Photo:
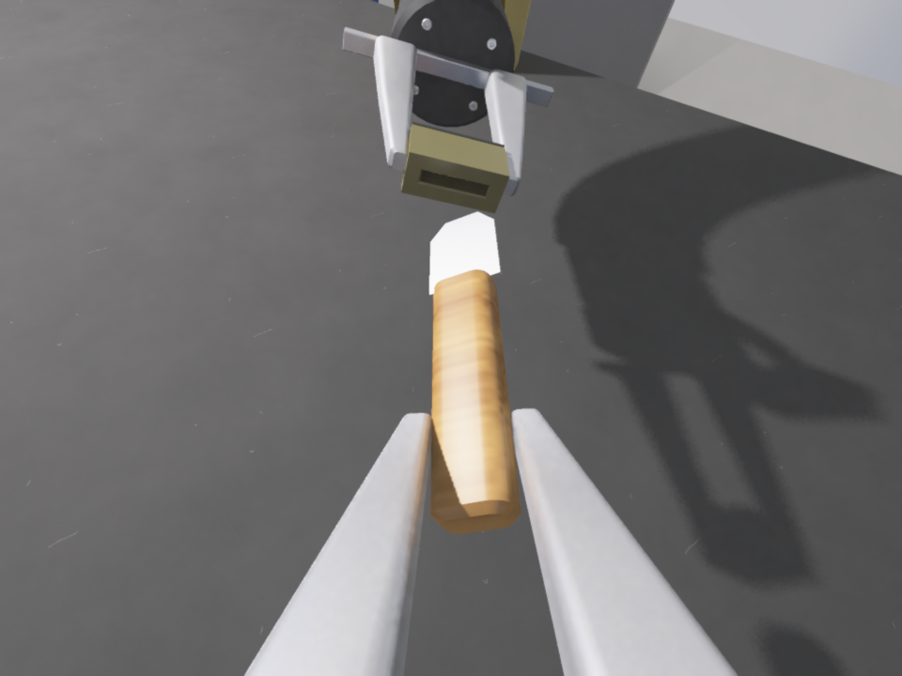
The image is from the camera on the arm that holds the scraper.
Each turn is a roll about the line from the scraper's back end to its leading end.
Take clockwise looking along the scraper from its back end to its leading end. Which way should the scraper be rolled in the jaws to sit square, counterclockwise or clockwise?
Clockwise
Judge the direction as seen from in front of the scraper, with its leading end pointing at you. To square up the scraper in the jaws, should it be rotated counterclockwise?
Yes
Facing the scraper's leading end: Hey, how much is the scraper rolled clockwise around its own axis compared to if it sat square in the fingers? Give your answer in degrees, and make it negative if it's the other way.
20
